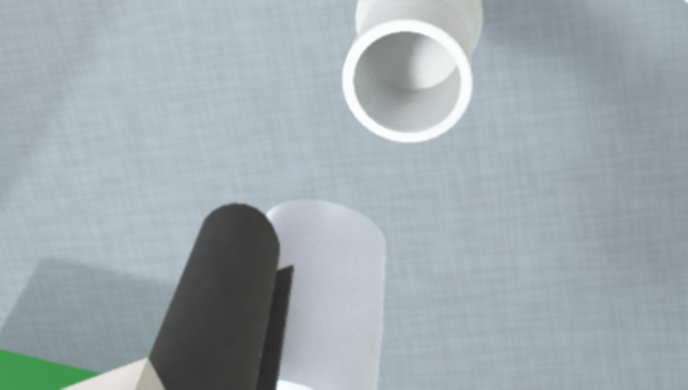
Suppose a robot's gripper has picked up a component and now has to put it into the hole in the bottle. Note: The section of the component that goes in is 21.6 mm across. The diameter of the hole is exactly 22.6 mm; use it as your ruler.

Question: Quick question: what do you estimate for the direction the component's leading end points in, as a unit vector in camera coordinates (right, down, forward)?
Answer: [0.17, -0.67, 0.73]
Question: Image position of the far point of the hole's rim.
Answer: x=394, y=131
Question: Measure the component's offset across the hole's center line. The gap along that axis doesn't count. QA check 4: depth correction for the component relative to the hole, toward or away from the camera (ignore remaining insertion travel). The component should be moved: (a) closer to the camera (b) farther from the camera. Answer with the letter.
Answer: a
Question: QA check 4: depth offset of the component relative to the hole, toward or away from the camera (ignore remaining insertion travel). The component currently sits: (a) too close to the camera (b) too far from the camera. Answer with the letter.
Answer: b
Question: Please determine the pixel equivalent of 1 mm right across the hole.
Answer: 4.9
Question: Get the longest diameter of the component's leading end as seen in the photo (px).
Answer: 125 px
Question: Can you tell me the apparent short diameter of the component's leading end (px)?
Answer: 66 px
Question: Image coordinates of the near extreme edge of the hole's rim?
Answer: x=419, y=32
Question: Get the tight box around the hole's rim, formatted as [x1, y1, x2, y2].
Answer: [352, 30, 461, 133]
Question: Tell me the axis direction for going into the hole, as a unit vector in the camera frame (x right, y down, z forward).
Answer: [0.13, -0.27, 0.95]
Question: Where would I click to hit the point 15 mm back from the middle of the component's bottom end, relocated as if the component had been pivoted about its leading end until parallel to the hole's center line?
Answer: x=304, y=298
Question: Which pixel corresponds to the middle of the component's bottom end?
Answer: x=323, y=236
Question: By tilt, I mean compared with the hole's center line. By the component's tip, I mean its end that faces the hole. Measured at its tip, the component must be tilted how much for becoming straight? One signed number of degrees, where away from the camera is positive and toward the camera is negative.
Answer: +26.1°
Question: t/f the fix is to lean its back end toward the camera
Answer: true
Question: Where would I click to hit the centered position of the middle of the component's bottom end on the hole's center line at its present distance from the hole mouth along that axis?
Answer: x=386, y=194
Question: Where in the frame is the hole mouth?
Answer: x=406, y=83
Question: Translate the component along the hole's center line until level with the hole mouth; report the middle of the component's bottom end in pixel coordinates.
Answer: x=361, y=115
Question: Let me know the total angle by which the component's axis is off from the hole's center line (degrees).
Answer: 26.2 degrees
